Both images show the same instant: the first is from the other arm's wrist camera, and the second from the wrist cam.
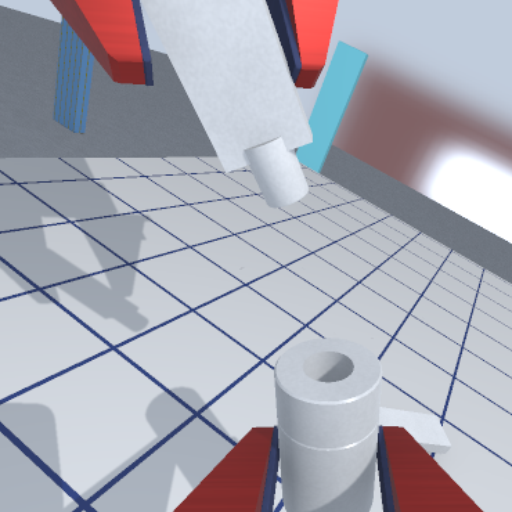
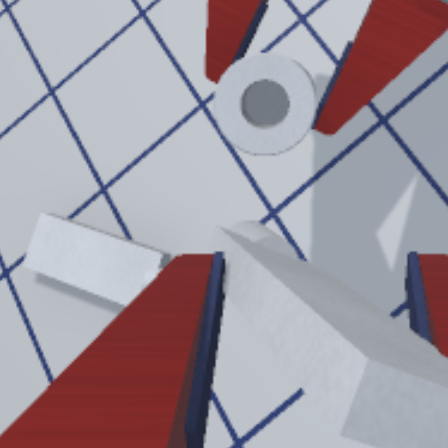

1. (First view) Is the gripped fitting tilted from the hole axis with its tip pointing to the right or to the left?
Right
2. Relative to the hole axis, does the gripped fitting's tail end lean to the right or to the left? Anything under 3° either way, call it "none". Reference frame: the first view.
Left
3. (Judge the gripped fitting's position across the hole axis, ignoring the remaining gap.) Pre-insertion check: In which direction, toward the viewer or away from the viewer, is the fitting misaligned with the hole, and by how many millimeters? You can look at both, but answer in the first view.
Away from the viewer, 21.2 mm
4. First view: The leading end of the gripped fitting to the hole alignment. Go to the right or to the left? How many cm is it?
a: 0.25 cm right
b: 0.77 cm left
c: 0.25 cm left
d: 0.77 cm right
d
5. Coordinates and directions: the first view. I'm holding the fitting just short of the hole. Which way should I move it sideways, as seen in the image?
Right.
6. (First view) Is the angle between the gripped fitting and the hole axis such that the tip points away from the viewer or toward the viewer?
Away
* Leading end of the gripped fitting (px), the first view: (288, 197)
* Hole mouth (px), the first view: (328, 365)
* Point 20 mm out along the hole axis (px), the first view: (328, 275)
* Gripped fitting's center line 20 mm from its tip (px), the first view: (249, 103)
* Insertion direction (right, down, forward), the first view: [-0.01, 0.91, 0.41]
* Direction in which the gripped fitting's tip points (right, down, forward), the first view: [0.32, 0.78, 0.54]
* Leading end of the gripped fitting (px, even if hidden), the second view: (245, 250)
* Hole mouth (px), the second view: (264, 104)
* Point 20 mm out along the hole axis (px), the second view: (256, 109)
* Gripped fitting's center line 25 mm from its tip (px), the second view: (295, 294)
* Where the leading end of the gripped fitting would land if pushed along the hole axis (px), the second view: (260, 212)
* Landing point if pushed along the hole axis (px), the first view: (293, 315)
